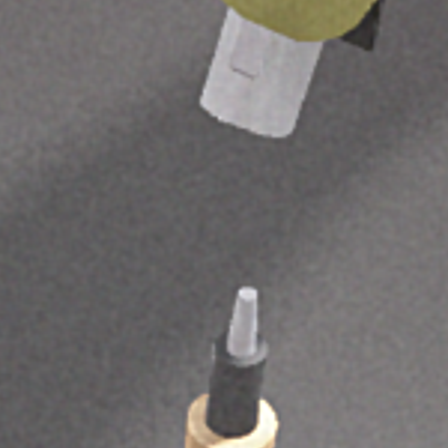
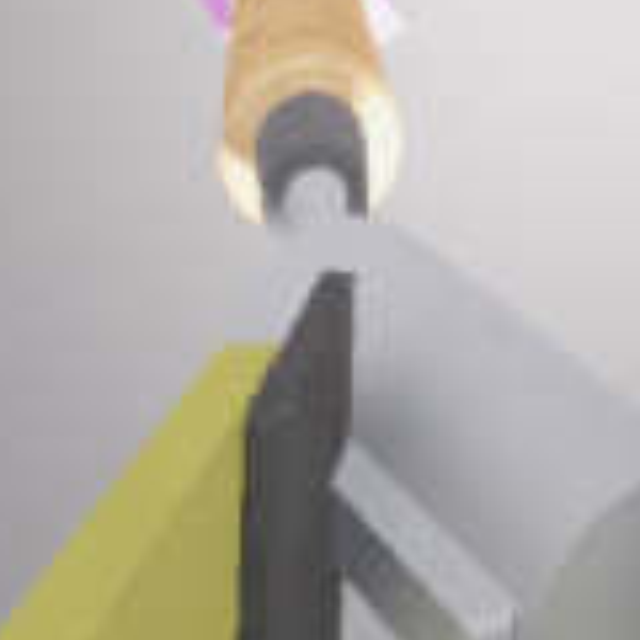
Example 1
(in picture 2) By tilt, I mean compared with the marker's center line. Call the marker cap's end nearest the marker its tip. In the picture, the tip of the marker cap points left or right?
left

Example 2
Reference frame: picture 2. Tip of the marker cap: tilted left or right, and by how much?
Left by 20°

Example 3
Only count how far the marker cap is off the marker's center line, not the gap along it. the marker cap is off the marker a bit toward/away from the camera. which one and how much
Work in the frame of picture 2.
toward, 3.3 mm

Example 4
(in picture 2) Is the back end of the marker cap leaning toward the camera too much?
No

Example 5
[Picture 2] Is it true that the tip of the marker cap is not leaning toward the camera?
No

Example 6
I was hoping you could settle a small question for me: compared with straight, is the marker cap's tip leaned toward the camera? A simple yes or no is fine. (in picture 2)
Yes
